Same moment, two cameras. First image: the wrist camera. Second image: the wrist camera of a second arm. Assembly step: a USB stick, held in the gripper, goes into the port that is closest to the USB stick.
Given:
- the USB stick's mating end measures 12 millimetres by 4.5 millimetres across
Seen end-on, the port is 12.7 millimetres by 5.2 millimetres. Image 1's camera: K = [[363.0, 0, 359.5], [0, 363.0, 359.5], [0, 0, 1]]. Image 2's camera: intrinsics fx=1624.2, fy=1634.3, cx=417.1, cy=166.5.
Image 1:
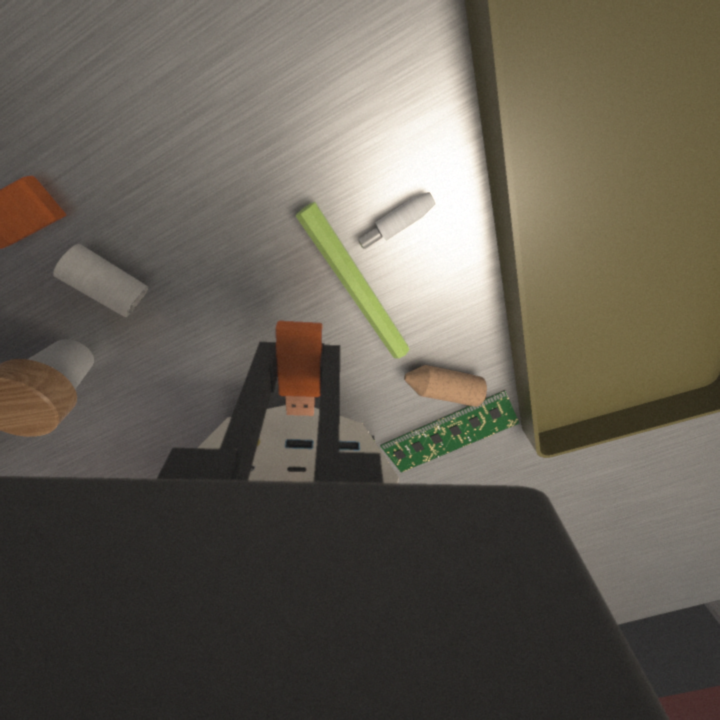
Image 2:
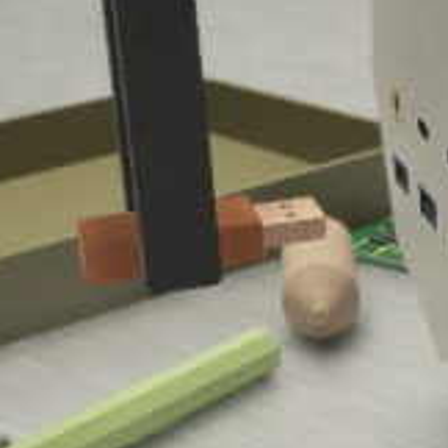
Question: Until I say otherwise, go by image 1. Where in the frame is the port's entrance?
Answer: [299, 444]

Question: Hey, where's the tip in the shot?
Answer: [300, 412]

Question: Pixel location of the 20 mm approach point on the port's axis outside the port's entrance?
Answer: [300, 412]

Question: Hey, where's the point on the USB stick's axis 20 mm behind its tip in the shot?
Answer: [299, 376]

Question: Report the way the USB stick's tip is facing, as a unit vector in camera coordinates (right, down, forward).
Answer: [-0.08, 0.83, 0.55]

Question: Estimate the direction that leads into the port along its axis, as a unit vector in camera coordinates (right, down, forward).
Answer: [-0.12, 0.83, 0.54]

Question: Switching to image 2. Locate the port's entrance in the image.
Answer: [427, 206]

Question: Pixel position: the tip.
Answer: [319, 217]

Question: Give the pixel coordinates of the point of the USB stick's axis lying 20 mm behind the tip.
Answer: [213, 232]

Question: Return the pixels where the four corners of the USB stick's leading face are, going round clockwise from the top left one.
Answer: [311, 196], [325, 216], [327, 239], [313, 219]

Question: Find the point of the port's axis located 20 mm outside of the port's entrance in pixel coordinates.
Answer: [324, 220]

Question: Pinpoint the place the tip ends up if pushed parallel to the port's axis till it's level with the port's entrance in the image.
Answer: [427, 203]

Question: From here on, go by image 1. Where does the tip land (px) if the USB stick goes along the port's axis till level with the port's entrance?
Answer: [299, 445]

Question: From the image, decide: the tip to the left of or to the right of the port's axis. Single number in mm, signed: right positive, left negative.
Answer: 0

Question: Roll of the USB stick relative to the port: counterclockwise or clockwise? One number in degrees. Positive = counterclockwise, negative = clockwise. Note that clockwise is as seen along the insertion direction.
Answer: -1.4

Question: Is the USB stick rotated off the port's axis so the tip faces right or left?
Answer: right
